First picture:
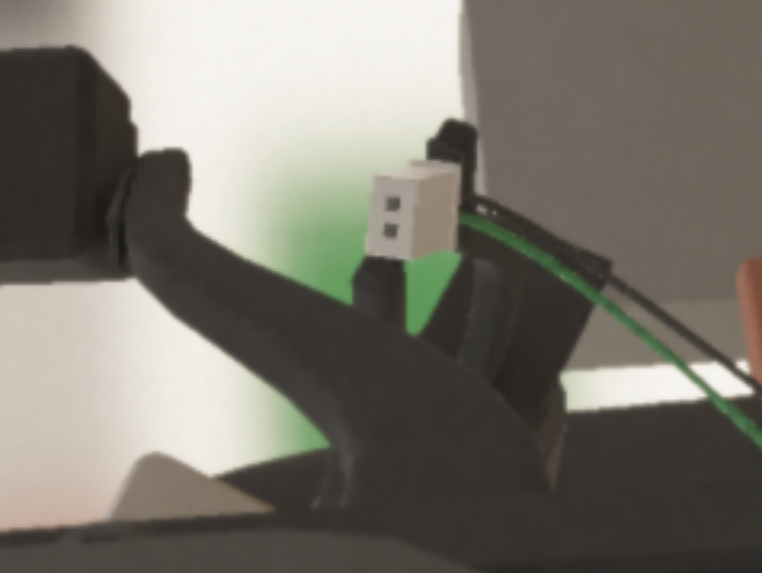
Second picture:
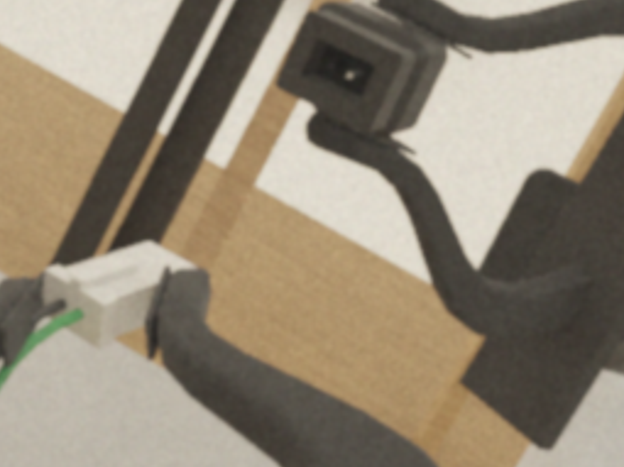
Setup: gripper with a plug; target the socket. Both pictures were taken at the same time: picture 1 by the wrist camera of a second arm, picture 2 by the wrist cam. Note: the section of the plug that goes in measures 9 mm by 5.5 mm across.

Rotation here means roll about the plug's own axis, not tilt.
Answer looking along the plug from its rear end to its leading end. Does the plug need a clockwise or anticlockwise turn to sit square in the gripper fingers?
anticlockwise

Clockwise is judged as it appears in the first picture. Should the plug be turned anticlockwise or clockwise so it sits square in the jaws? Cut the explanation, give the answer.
clockwise

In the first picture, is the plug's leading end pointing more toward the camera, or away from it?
toward

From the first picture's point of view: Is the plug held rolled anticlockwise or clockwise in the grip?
anticlockwise
